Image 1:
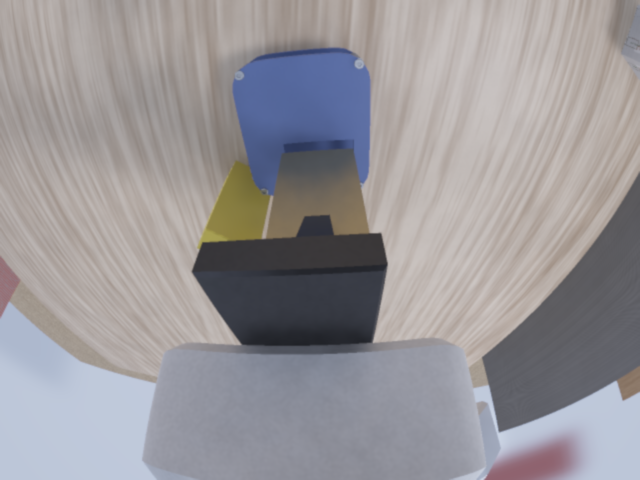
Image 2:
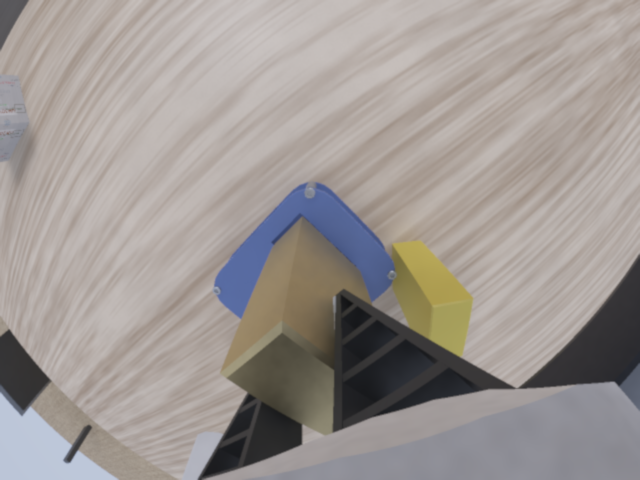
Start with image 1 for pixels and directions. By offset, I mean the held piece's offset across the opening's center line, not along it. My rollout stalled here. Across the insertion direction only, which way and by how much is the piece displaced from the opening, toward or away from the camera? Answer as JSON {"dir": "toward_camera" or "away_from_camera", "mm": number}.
{"dir": "away_from_camera", "mm": 2}

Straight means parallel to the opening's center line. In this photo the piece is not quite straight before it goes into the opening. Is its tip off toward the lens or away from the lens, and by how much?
Toward the lens, 2°

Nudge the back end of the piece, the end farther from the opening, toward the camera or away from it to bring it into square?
Toward the camera
